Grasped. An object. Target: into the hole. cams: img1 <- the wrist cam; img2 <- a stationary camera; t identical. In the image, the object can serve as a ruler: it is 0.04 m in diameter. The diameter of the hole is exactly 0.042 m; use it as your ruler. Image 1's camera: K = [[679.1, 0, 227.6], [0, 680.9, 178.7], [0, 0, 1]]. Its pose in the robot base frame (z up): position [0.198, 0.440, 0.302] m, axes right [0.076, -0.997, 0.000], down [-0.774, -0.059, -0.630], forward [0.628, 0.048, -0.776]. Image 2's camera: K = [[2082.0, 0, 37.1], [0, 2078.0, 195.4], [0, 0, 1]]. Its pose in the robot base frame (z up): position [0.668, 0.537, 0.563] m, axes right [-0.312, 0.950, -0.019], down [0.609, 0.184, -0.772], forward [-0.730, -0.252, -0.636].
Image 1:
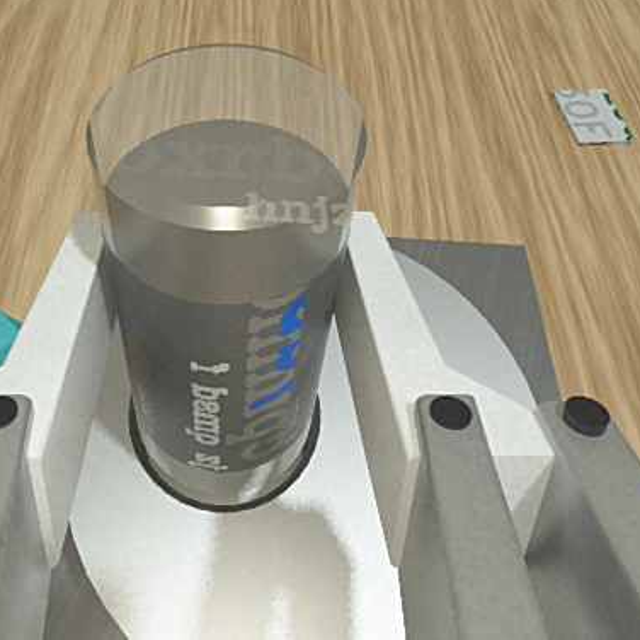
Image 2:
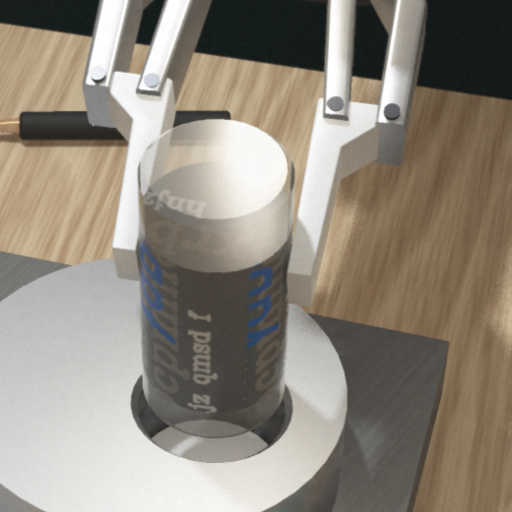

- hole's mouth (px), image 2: (211, 403)

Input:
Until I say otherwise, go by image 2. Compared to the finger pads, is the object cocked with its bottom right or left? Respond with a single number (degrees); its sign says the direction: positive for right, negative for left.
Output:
0
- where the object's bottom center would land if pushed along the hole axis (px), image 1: (224, 416)
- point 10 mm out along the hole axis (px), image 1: (224, 392)
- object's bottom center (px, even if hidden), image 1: (224, 408)
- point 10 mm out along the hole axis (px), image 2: (212, 378)
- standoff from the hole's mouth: 5.0 mm

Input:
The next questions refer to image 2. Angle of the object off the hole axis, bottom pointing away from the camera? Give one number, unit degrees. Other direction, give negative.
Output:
6

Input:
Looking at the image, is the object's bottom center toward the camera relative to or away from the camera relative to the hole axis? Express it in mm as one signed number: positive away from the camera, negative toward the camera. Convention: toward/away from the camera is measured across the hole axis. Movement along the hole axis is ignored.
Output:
1.8

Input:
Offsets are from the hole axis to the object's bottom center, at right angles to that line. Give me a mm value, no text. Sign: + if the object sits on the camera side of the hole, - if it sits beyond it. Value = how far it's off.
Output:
-1.8
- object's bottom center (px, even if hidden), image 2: (213, 386)
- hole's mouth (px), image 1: (224, 408)
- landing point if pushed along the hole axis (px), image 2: (212, 399)
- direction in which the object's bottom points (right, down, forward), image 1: [-0.01, 0.71, 0.70]

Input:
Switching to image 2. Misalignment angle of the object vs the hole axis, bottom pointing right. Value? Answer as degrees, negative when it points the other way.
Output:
1
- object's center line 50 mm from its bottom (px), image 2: (214, 267)
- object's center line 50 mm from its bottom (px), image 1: (225, 276)

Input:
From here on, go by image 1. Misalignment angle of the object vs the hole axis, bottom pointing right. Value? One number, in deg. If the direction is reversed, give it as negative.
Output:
-1
